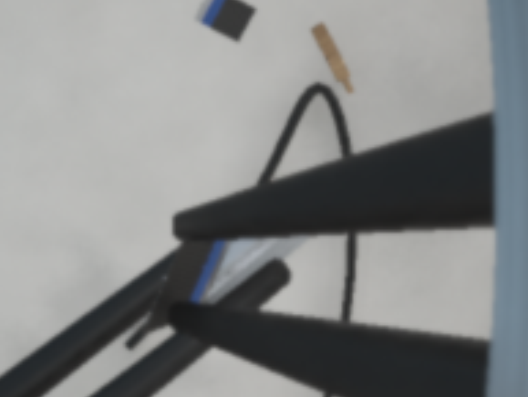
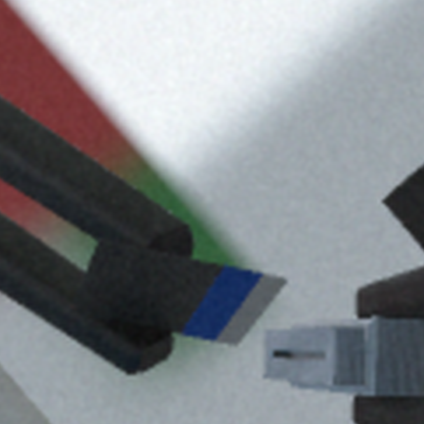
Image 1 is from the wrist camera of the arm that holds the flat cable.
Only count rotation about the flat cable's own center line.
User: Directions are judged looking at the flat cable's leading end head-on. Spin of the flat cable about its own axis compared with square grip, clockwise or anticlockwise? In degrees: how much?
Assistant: 26° anticlockwise
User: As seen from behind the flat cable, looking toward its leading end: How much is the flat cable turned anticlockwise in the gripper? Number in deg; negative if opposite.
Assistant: -26
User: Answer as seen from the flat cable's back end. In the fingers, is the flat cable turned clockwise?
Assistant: yes
